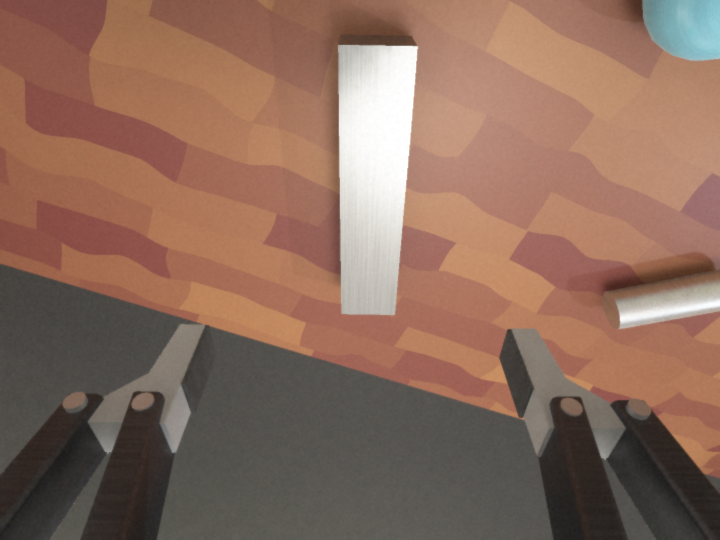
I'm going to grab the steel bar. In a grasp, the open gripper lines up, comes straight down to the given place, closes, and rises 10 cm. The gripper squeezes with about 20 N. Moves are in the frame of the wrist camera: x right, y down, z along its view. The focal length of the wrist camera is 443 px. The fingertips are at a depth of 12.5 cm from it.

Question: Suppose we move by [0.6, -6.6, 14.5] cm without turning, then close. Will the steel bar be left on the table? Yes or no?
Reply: No

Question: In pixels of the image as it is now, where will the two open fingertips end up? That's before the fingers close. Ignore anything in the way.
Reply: [302, 194] and [436, 196]

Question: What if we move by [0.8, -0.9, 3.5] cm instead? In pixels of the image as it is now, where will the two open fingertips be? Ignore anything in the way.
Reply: [267, 299] and [493, 302]

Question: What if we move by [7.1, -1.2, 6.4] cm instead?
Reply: [429, 288] and [621, 290]

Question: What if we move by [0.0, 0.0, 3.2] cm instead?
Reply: [243, 325] and [473, 328]

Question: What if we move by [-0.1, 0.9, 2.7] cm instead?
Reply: [237, 353] and [475, 356]
